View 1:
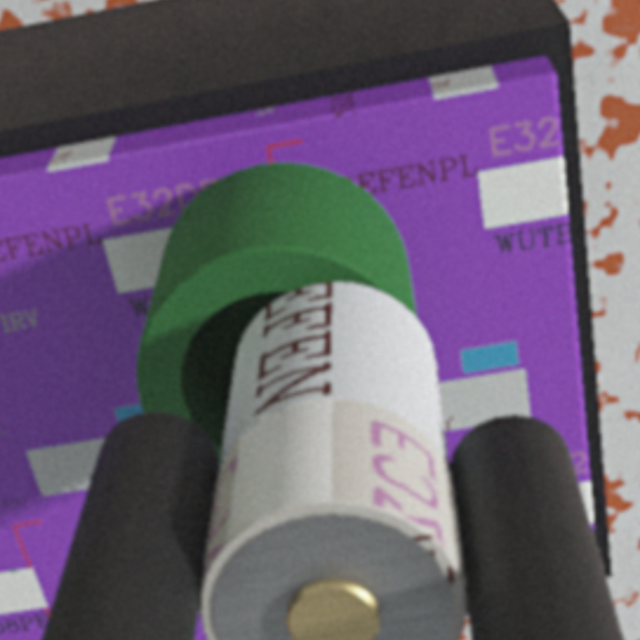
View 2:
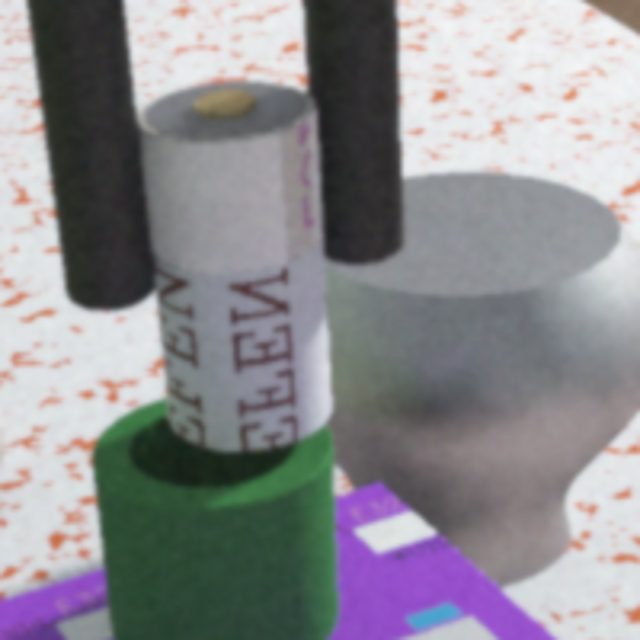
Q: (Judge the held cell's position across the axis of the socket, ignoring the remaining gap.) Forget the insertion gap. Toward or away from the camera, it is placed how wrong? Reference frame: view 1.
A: Too much toward the camera
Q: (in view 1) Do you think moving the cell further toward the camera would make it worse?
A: Yes
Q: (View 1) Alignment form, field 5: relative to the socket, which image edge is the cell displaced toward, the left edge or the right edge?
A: Right edge
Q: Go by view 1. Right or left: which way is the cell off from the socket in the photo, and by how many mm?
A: Right, 7.2 mm
